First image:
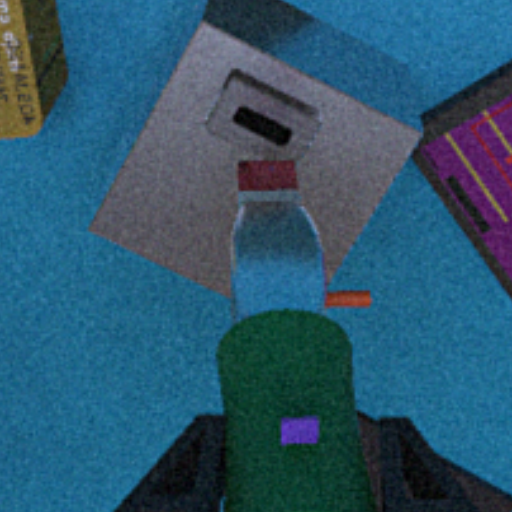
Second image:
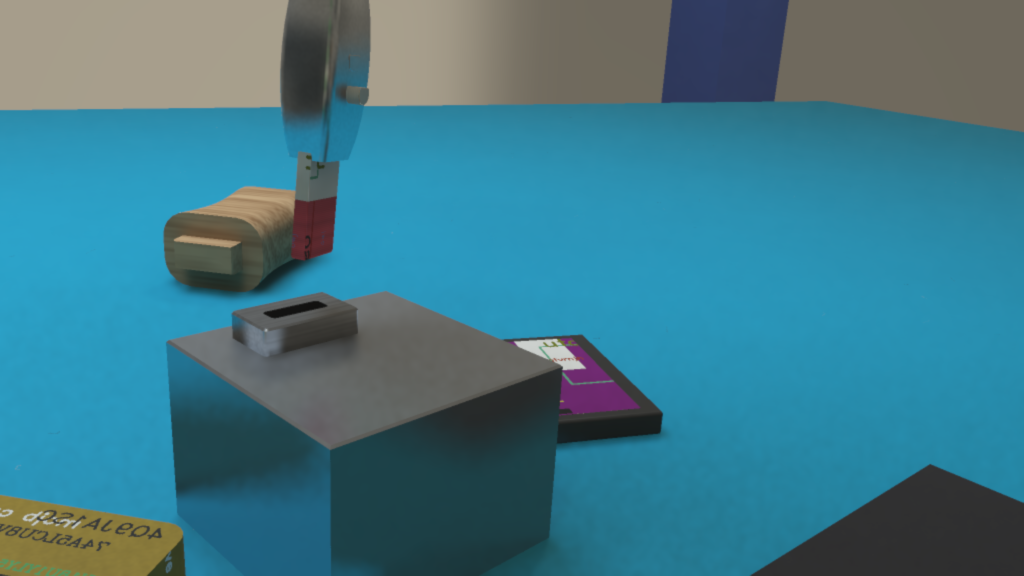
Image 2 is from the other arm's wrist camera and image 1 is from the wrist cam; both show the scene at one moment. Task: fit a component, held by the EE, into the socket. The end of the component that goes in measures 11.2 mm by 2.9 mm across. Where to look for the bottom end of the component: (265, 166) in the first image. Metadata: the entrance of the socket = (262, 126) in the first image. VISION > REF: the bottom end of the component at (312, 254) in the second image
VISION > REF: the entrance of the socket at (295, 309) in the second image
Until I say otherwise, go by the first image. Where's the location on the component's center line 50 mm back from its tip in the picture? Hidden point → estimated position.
(282, 334)

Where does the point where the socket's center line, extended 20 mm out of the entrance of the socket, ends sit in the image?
(258, 172)

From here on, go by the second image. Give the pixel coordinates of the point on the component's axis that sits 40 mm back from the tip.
(327, 43)

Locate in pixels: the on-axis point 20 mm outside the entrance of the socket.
(294, 210)

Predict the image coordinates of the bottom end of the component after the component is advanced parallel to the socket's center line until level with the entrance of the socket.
(312, 310)

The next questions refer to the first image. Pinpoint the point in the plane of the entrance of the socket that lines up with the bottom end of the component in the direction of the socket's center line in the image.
(267, 140)

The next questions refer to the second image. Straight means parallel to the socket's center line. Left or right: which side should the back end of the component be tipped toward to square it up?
Left

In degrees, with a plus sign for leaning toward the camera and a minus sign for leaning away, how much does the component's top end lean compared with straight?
-3.3°

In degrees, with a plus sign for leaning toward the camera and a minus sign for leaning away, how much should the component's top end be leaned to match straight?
+3.3°

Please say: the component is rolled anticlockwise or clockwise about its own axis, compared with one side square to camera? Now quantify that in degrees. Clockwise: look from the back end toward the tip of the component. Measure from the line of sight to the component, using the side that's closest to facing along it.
clockwise, 29.1°

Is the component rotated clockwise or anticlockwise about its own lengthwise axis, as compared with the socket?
anticlockwise

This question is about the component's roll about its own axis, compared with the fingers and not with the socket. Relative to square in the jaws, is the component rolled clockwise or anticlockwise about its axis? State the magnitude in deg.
clockwise, 2.7°

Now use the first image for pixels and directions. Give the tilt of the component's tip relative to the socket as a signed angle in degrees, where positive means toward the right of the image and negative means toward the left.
-5.4°

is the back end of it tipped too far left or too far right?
right
